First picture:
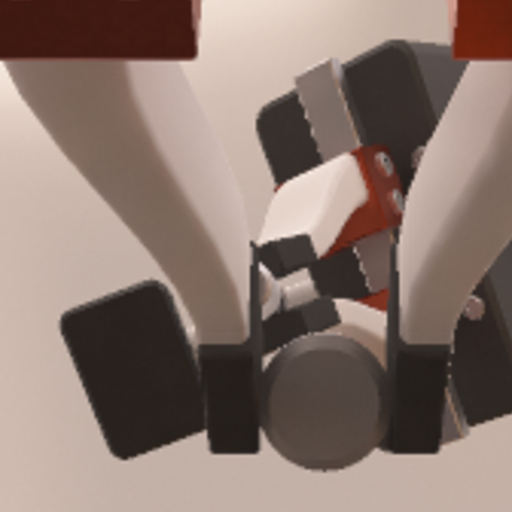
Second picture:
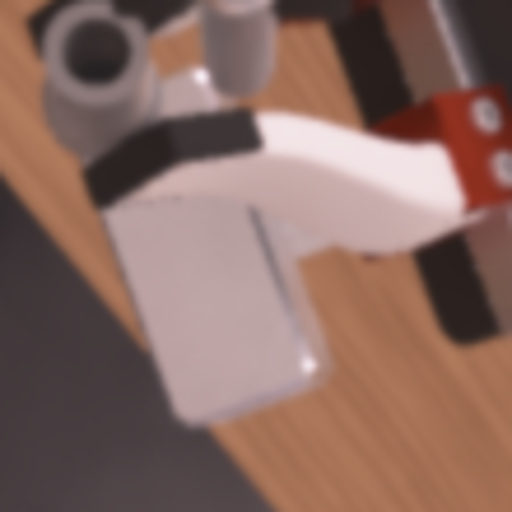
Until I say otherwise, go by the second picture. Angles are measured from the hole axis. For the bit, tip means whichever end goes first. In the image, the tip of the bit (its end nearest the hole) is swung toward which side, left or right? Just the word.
right
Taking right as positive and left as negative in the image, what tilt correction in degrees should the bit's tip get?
-3°
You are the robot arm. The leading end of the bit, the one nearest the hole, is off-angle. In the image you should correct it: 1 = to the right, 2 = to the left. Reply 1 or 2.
2
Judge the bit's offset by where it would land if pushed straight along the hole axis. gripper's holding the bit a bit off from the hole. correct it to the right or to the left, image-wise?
to the left
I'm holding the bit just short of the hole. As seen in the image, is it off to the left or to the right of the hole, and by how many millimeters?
To the right, 15.5 mm
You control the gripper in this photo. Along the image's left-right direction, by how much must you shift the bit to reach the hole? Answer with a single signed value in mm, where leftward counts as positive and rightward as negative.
+15.5 mm
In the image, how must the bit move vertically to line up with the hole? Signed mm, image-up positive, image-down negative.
+6.2 mm
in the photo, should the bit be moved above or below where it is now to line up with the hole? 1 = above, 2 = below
1
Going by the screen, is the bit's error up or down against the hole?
The error is down on the screen.
